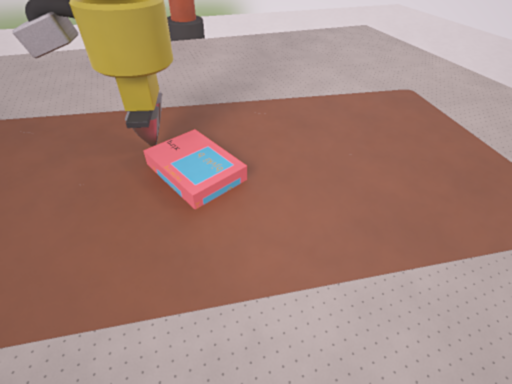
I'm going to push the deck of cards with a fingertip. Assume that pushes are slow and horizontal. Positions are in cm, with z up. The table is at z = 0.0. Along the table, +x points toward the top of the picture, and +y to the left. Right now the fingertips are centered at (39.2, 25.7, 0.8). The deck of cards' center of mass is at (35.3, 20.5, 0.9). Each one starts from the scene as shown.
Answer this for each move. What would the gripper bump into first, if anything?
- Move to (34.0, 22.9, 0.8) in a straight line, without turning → The deck of cards
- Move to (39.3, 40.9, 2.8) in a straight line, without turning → Nothing
